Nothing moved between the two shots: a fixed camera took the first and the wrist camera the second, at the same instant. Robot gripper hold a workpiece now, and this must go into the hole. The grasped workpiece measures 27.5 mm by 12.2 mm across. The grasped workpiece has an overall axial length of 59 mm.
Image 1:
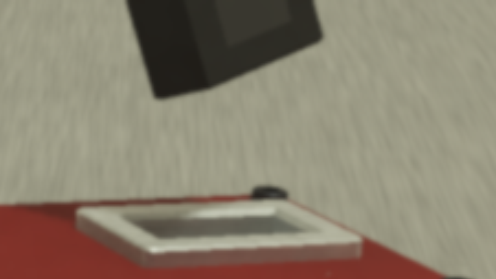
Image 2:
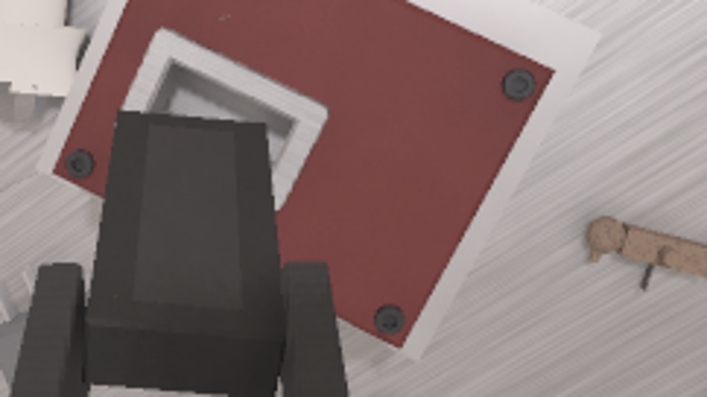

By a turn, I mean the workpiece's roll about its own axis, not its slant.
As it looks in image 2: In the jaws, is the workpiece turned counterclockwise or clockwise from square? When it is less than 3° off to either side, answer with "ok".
clockwise
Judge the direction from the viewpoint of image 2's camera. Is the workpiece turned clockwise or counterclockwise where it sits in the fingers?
clockwise
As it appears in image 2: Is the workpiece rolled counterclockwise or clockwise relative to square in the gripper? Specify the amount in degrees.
7° clockwise
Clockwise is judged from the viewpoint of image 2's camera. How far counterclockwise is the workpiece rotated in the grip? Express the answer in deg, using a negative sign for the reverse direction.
-7
